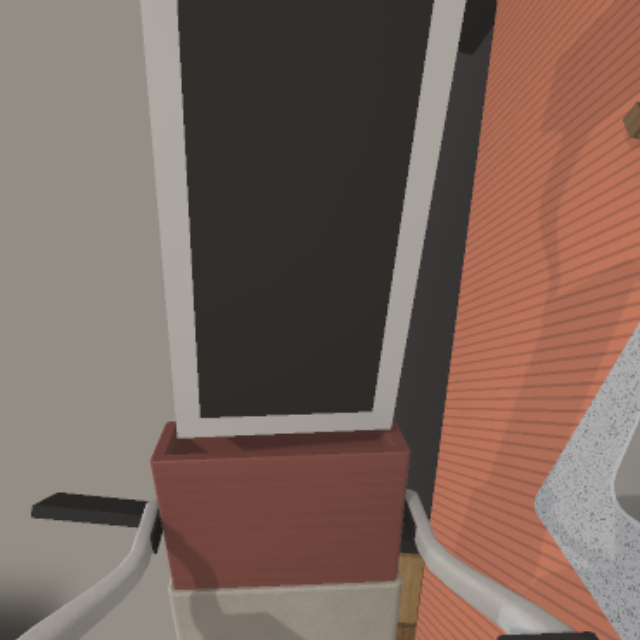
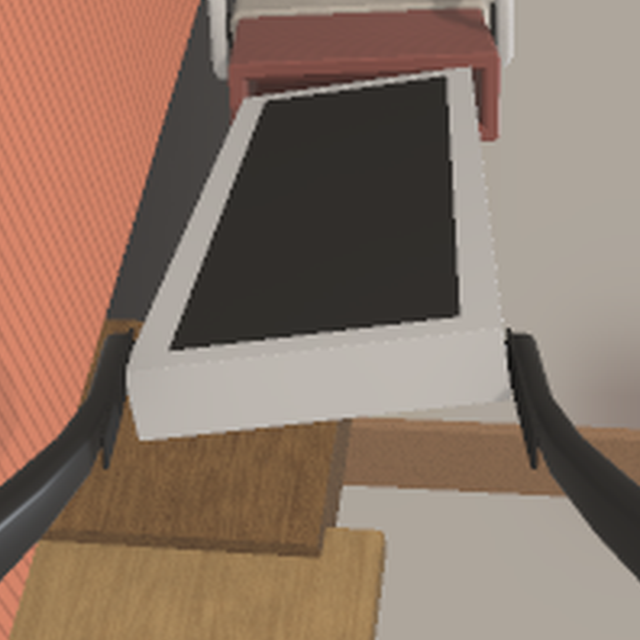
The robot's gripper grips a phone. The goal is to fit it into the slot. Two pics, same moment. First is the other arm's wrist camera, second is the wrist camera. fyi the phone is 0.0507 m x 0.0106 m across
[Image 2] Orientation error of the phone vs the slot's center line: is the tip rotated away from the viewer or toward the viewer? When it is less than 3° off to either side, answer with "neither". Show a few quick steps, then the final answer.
If it were straight, the phone would be seen about 18° from end-on
It's seen about 16° from end-on
Its back end leans 18 - 16 = 2° toward the viewer, so its tip points away from the viewer
Answer: neither
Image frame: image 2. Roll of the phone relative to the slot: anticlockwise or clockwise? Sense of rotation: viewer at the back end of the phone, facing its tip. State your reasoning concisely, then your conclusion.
Across its tip, its midline runs from [248, 121] to [473, 89]
Matched to the slot, that would run from [246, 108] to [474, 102]
So it's rolled about 7° anticlockwise
Answer: anticlockwise
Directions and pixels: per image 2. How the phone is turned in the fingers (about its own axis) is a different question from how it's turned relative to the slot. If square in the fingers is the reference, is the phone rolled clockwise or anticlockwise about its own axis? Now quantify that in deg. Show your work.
Across its tip, its midline runs from [248, 121] to [473, 89]
Square in the fingers, that would run from [246, 103] to [474, 107]
So it's rolled about 9° anticlockwise
Answer: anticlockwise, 9°
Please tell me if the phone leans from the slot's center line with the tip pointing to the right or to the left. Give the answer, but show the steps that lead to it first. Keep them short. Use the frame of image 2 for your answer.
Tip at [359, 105]
50 mm back along its center line: [348, 177]
If it were straight, that would be at [366, 188]
The difference has a component of 17.0 px to the left
At about 5.28 px/mm, that's 17.0 / 5.28 = 3.2 mm
Its back end leans asin(3.2 / 50) = 4° that way, so its tip points to the right
Answer: right
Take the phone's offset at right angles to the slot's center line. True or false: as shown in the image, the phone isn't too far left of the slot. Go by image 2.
False
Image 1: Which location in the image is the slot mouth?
[279, 435]
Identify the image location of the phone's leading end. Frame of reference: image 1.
[284, 422]
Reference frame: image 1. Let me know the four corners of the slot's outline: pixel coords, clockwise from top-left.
[178, 427], [379, 419], [390, 443], [169, 452]
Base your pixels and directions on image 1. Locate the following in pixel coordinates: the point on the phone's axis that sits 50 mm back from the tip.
[294, 196]
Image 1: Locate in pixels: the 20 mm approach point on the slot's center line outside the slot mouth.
[276, 359]
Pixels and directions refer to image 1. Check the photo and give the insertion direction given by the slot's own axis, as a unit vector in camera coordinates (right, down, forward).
[0.03, 0.89, 0.45]
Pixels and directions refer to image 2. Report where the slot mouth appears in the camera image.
[365, 103]
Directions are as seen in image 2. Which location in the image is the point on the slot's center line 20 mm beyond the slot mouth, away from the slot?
[367, 133]
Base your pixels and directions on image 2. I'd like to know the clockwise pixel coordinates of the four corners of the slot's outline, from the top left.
[246, 81], [482, 71], [482, 125], [250, 135]
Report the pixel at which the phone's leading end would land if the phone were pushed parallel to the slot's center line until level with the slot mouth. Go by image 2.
[359, 99]
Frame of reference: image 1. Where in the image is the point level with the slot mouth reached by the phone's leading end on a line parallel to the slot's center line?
[284, 436]
